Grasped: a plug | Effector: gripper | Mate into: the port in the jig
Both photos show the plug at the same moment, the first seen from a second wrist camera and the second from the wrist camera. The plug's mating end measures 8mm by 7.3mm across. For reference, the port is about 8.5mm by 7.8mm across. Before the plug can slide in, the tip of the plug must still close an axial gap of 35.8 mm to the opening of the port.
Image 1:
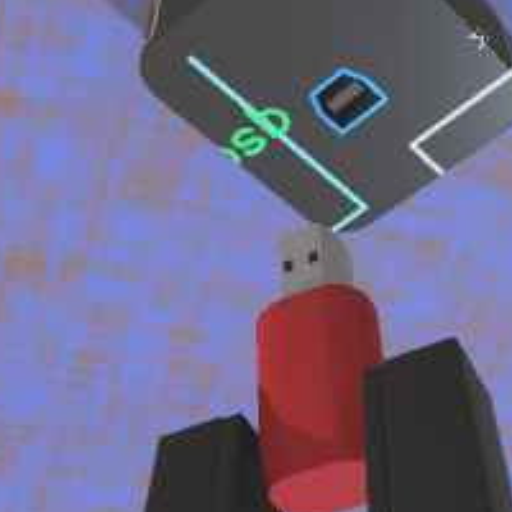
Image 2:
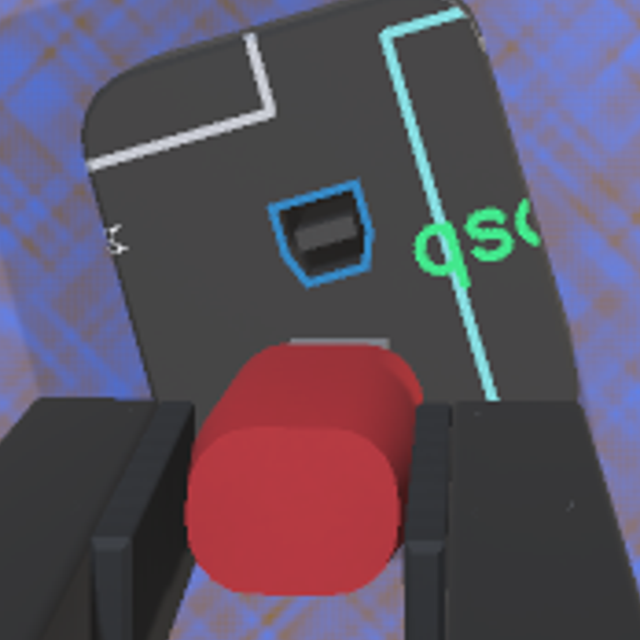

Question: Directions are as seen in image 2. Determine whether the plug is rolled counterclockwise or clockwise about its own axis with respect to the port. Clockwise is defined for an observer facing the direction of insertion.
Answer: clockwise
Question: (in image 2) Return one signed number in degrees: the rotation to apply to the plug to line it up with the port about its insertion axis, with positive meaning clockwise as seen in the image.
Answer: -16
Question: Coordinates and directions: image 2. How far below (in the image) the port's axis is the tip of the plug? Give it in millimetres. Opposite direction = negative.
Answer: 4
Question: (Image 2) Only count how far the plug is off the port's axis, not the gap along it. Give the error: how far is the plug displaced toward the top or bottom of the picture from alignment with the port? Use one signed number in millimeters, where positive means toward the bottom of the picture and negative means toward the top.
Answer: +4 mm
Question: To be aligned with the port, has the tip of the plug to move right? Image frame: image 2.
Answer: no
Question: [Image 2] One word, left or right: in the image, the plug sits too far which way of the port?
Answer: right
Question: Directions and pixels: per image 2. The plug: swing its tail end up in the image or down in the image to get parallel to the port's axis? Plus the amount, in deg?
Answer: 6 deg down
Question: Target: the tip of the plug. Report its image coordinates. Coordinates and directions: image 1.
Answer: [311, 245]
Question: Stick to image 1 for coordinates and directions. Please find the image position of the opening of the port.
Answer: [345, 99]
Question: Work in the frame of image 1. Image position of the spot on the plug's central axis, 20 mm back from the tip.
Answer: [320, 370]
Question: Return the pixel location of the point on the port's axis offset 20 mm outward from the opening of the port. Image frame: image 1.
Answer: [352, 177]
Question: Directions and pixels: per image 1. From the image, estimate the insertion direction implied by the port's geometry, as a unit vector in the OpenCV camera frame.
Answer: [-0.03, -0.62, 0.79]
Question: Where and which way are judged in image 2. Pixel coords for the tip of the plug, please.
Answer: [339, 383]
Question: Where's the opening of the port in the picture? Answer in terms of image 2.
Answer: [325, 235]
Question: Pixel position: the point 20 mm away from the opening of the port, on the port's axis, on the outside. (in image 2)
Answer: [302, 286]
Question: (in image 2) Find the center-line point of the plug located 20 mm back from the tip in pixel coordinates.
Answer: [316, 444]
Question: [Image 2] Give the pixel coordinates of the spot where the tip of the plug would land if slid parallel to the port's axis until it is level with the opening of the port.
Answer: [373, 270]
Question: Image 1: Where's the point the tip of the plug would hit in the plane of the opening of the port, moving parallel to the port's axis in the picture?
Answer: [306, 94]
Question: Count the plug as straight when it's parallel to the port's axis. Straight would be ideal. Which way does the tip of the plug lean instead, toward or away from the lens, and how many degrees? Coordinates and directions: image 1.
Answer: Toward the lens, 6°
